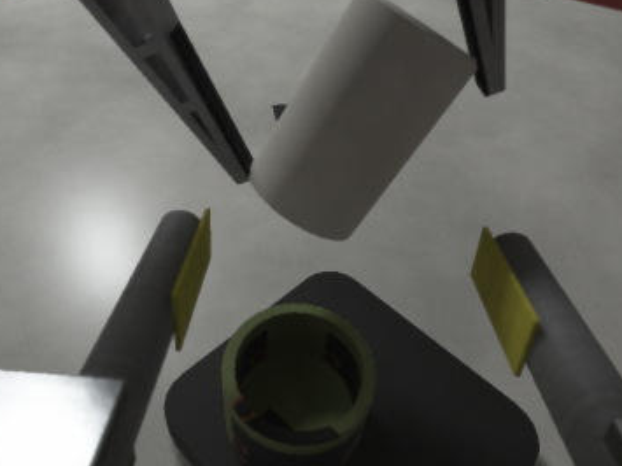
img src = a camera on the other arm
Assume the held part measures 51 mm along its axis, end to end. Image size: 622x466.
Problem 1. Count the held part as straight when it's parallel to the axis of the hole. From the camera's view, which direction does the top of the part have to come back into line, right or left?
Left

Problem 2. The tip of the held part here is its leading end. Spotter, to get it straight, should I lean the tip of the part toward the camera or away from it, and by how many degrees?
Away from the camera, 19°

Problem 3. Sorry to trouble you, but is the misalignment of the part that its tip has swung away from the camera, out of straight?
No

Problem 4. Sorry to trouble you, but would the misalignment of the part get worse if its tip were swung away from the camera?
No

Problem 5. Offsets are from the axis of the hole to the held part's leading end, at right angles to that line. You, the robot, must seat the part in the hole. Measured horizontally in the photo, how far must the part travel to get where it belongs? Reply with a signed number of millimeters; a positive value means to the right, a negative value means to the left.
+4 mm

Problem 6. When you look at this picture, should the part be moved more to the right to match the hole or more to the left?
right

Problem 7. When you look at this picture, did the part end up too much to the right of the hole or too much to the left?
left

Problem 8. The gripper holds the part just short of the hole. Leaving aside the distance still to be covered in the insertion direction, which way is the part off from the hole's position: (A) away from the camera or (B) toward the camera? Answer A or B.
A

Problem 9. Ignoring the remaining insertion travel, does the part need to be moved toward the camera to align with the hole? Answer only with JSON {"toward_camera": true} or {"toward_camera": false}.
{"toward_camera": true}

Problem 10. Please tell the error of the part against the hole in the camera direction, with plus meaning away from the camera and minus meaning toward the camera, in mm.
+32 mm
